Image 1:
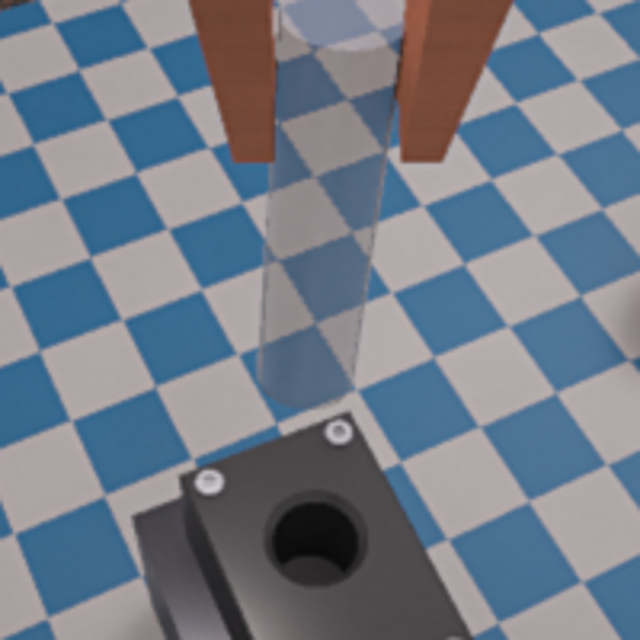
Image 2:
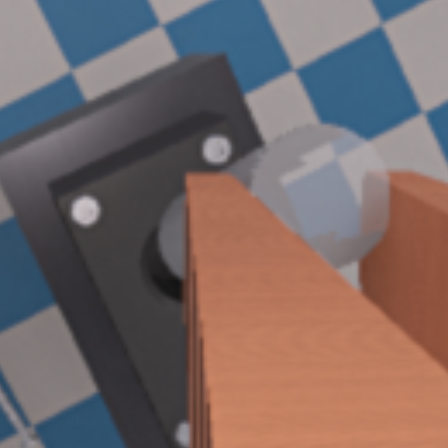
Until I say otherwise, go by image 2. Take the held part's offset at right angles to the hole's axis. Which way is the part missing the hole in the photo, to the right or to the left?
It's missing it to the left.
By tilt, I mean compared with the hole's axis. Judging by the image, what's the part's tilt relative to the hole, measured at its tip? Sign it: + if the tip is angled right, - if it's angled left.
-2.1°
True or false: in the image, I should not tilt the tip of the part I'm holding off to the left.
True
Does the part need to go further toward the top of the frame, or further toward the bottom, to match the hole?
Further toward the bottom
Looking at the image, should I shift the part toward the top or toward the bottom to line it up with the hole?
Shift it toward the bottom of the image.
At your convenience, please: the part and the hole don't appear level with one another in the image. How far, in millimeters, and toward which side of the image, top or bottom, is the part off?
Toward the top, 12.4 mm
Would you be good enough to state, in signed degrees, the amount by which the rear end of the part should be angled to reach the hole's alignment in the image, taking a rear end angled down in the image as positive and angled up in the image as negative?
+12.0°
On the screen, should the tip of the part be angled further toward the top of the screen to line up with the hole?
Yes
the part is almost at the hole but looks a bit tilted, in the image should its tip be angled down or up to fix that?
its tip should be angled up.
